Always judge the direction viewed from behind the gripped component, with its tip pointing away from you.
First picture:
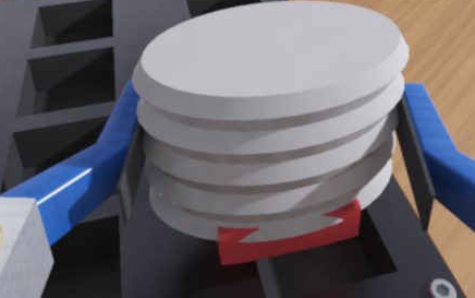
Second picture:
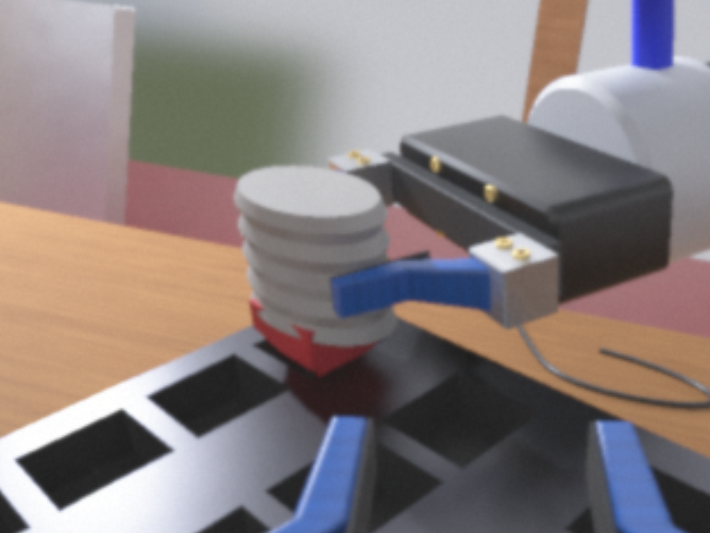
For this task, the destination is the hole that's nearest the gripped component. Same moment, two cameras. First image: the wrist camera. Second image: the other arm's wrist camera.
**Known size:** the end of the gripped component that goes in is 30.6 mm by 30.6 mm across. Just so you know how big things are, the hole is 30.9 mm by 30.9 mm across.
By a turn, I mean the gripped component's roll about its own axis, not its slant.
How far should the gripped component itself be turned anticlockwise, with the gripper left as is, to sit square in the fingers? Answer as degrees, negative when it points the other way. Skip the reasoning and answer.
-14.7
